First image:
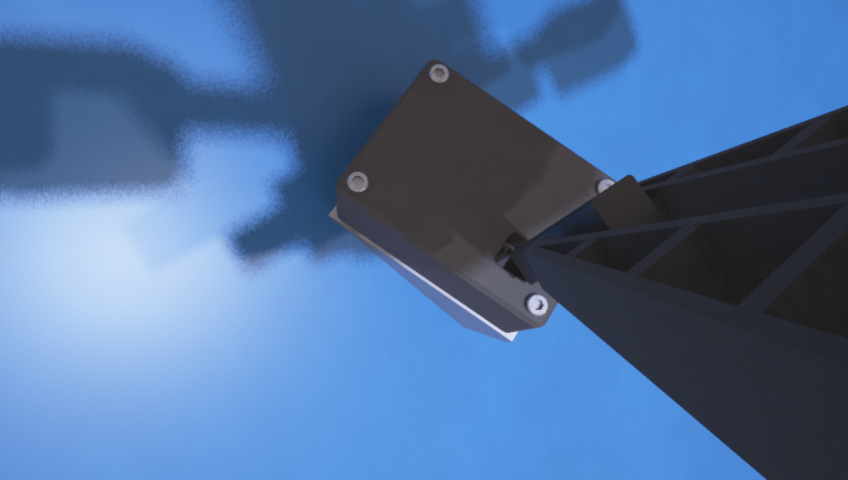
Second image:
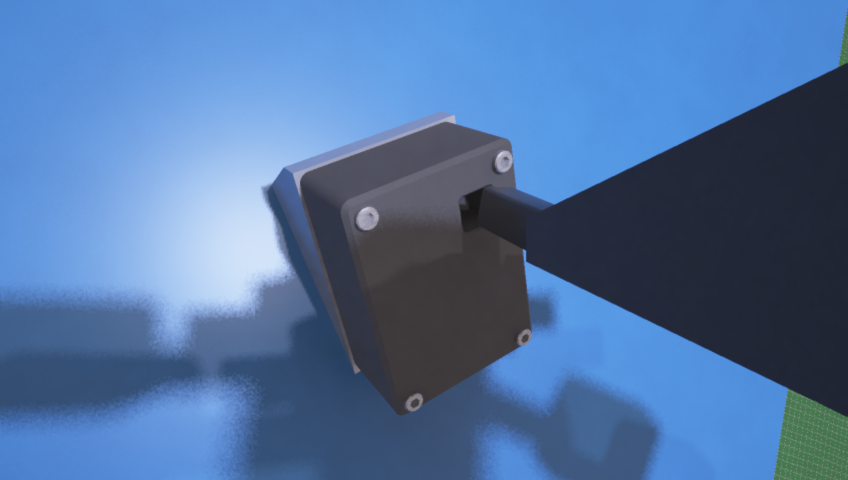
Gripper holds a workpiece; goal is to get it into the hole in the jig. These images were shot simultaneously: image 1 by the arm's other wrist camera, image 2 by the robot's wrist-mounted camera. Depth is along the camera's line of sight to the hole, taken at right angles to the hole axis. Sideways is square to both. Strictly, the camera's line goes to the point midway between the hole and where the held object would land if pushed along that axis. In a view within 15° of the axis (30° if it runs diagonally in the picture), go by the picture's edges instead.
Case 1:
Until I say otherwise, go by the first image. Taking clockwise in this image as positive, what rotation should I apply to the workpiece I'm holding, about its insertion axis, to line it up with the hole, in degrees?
-23°

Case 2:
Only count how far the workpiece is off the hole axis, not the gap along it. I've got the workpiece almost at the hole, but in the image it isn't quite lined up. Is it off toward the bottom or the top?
bottom
